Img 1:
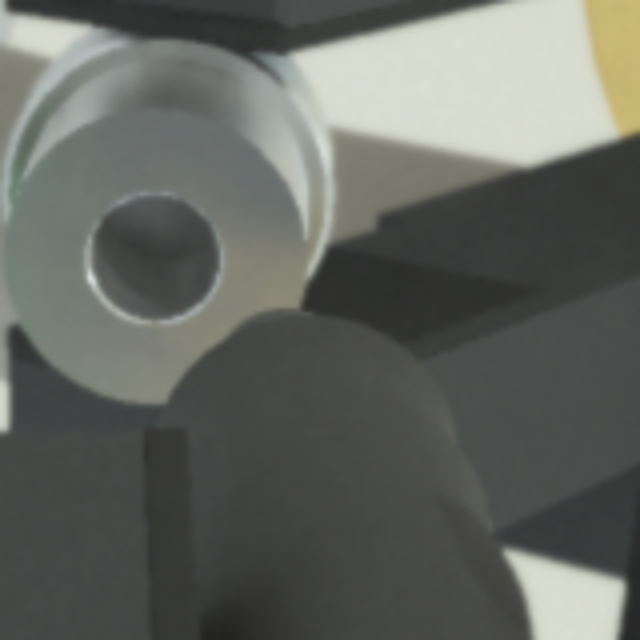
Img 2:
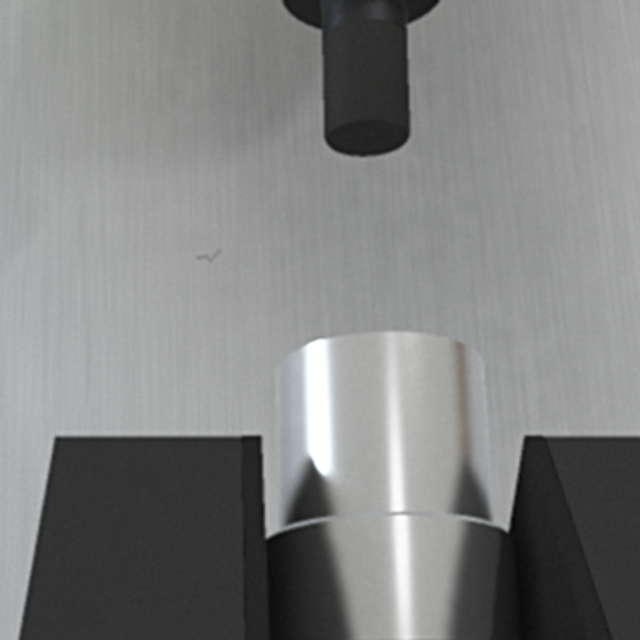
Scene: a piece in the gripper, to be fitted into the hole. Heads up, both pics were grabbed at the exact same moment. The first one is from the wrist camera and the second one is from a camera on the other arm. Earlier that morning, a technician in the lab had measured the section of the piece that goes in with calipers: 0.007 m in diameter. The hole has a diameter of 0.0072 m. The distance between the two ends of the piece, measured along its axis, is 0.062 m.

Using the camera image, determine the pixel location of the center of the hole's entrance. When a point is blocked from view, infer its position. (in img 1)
(154, 259)

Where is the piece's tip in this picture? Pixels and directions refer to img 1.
(282, 374)

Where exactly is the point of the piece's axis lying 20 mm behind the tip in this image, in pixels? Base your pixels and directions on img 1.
(316, 513)

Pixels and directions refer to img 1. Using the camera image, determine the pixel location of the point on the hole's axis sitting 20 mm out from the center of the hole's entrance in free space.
(134, 364)

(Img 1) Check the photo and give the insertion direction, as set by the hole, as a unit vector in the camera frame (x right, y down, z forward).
[0.09, -0.31, 0.94]

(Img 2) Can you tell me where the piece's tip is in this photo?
(367, 139)

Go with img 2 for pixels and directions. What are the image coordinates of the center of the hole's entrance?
(379, 370)

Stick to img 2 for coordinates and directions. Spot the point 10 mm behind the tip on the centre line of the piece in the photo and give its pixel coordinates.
(364, 26)

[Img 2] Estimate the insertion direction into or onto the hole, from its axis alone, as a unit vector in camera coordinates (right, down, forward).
[0.00, 0.95, -0.30]

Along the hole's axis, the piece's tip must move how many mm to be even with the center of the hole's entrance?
17.2 mm

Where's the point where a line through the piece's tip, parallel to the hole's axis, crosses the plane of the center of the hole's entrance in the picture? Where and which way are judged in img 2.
(374, 337)

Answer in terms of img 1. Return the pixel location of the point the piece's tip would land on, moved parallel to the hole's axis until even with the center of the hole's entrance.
(284, 282)

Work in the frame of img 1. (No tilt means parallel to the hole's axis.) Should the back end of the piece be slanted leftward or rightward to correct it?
It should be slanted leftward.

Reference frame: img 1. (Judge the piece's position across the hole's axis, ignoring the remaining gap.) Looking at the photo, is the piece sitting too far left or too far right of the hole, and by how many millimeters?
Too far right, 7.2 mm

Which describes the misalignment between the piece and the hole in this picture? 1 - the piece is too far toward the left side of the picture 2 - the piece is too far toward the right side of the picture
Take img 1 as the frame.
2

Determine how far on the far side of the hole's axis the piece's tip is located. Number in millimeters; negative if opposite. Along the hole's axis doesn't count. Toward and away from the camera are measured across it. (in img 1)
0.5

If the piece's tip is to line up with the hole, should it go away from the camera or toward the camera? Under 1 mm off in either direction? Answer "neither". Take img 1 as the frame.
neither
